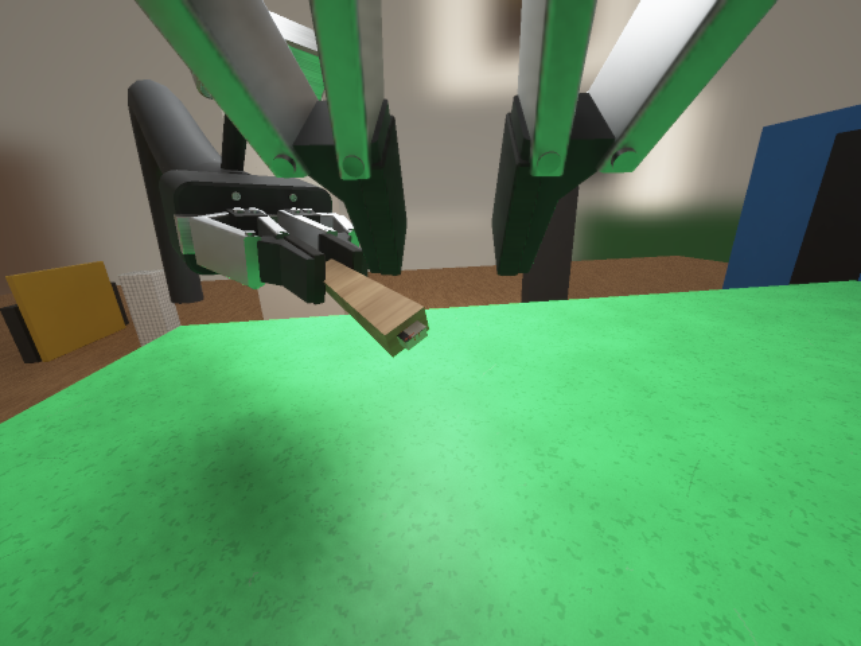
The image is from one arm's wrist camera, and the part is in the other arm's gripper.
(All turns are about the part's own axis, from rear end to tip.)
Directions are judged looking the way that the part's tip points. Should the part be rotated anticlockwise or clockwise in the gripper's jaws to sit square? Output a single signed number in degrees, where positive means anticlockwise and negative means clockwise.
24
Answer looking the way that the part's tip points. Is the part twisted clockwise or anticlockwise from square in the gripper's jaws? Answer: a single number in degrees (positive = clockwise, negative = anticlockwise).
24
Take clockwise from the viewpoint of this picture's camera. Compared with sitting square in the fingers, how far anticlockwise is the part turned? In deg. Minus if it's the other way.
24
